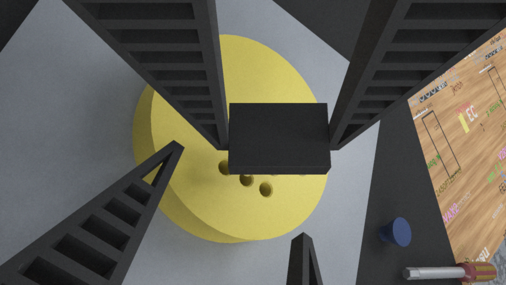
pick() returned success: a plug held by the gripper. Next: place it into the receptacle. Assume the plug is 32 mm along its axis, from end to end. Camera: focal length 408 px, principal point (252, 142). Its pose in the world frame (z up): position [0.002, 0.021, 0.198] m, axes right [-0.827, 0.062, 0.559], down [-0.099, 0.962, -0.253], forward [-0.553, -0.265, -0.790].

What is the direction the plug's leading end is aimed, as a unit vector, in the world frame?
[-0.56, 0.05, -0.83]
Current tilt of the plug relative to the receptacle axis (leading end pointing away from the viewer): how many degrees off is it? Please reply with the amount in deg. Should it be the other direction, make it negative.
31
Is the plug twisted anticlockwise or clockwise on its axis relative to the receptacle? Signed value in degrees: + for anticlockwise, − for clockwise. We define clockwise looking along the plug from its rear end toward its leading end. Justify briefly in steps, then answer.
Across its leading end, its midline runs from (243, 157) to (305, 157)
Matched to the receptacle, that would run from (245, 148) to (304, 167)
So it's rolled about 19° anticlockwise
So: 19
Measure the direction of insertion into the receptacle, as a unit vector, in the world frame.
[0.00, 0.00, -1.00]
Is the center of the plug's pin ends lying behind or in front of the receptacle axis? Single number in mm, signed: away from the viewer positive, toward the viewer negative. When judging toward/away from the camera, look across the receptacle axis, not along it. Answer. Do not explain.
0.0
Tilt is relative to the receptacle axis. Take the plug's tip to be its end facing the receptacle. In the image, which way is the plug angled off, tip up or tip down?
Tip down
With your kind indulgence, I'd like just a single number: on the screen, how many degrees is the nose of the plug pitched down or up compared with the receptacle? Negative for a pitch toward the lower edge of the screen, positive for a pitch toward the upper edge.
-14°
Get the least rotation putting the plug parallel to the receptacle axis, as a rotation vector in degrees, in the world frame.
[-3, -34, 0]
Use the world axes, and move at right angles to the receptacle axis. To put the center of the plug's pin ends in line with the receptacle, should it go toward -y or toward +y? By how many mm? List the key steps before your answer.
Move toward the bottom of the picture ≈ 0.2 mm, along [-0.35, 0.94, 0.00]
Move away from the viewer ≈ 0.0 mm, along [-0.94, -0.35, 0.00]
y: 0.2 × 0.94 + 0.0 × -0.35 = 0.2 mm
So: +y, 0.2 mm
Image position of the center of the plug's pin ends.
(274, 157)
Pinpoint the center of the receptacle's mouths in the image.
(249, 167)
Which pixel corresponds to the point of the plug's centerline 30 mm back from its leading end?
(278, 135)
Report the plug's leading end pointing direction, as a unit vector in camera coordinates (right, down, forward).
[0.00, 0.31, 0.95]
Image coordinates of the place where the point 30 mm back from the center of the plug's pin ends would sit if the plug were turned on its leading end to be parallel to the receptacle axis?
(321, 140)
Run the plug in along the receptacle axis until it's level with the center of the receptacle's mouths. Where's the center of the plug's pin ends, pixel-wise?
(249, 167)
